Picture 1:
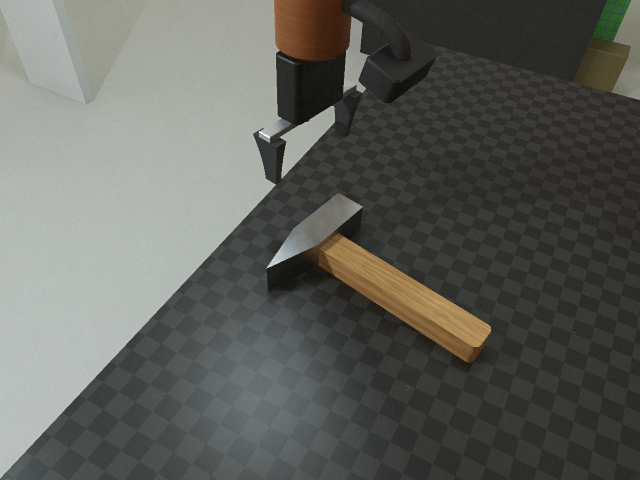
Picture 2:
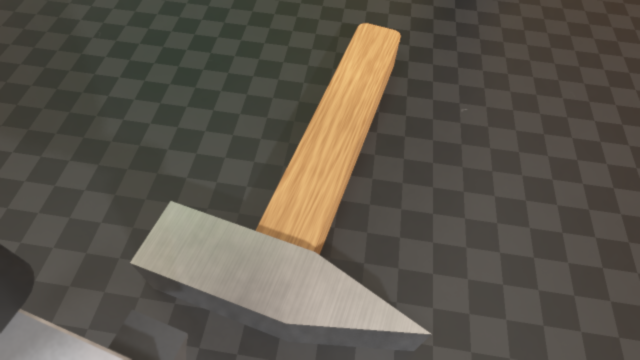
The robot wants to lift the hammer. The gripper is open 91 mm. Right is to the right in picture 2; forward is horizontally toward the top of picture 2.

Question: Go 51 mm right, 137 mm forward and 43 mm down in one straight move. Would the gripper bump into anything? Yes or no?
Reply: Yes
